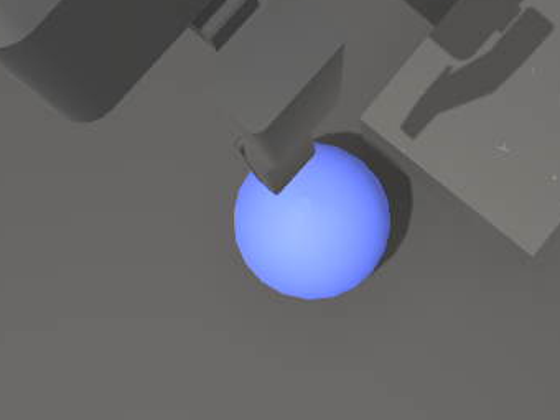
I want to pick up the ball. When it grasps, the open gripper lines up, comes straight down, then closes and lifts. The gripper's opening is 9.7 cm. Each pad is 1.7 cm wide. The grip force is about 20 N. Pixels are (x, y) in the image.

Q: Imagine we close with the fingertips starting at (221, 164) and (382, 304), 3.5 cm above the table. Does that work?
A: Yes
